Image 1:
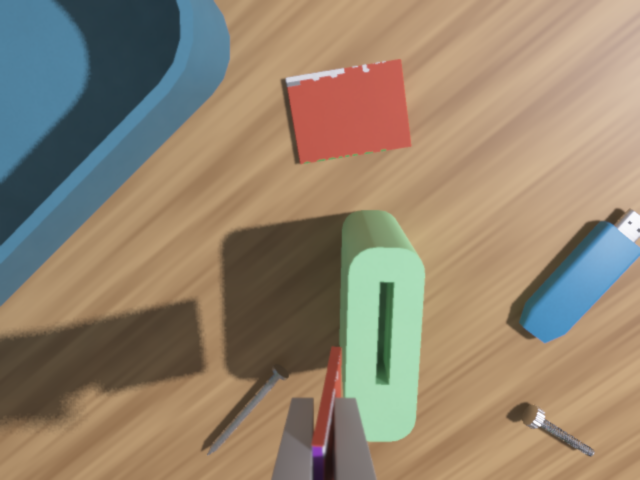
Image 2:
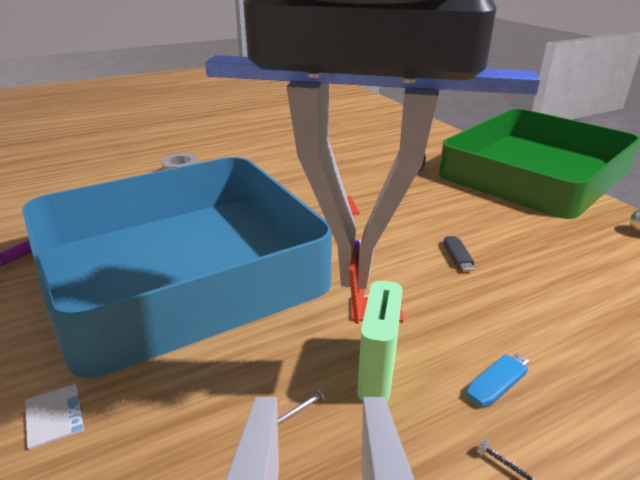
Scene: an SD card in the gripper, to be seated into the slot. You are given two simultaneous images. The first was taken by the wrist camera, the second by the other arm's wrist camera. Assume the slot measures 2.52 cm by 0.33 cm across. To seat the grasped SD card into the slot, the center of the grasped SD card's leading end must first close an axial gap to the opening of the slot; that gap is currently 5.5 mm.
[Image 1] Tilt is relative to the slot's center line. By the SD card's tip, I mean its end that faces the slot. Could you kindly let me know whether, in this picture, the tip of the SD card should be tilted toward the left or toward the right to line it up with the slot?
The tip should be tilted toward the left.
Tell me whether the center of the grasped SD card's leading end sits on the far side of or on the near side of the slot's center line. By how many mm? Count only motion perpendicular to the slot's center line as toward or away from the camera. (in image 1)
10 mm to the far side
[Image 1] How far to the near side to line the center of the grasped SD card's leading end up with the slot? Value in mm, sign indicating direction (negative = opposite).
10
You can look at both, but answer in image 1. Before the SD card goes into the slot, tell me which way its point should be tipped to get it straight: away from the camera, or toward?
Away
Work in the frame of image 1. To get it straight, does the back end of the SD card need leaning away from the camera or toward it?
Toward the camera
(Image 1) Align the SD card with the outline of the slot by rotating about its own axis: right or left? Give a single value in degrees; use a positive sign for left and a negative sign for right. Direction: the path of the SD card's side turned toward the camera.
-1
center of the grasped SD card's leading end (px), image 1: [336, 394]
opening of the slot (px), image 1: [384, 334]
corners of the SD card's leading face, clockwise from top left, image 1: [331, 346], [341, 346], [340, 440], [331, 439]
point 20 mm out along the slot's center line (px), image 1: [396, 378]
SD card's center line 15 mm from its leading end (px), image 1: [329, 439]
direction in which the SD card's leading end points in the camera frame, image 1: [0.12, -0.30, 0.95]
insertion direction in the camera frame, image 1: [0.00, -0.24, 0.97]
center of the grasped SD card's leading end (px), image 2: [360, 307]
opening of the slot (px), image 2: [384, 304]
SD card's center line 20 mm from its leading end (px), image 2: [356, 274]
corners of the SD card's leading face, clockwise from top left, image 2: [361, 291], [365, 291], [358, 324], [354, 323]
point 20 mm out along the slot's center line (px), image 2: [386, 272]
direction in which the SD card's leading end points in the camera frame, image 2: [0.12, 0.83, 0.55]
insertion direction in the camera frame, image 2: [-0.01, 0.86, 0.52]
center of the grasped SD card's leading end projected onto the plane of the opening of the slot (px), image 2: [359, 315]
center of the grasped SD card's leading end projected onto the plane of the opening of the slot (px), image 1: [335, 382]
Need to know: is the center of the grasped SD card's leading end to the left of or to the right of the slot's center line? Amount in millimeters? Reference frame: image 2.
12 mm left
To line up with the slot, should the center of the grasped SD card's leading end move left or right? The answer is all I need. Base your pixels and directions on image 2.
right
